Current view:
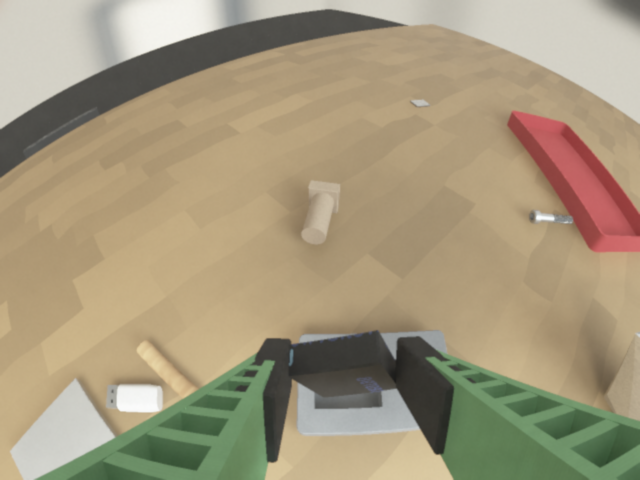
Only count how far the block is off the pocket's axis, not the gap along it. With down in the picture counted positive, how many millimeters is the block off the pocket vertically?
5.4 mm
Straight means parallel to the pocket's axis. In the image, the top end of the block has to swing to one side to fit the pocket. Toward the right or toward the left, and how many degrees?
Toward the right, 22°
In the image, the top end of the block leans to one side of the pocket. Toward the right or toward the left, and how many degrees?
Toward the left, 22°
